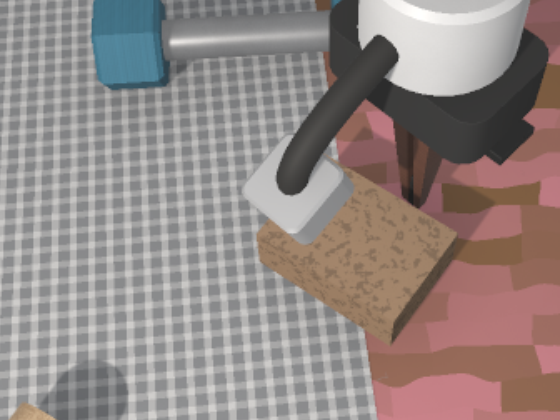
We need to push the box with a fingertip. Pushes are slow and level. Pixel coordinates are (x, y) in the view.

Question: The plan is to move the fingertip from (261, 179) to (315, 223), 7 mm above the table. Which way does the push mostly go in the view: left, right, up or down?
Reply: right

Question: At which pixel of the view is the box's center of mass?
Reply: (356, 247)

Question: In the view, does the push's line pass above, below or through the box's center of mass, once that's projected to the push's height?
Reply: Through it

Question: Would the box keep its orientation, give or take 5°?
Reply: Yes
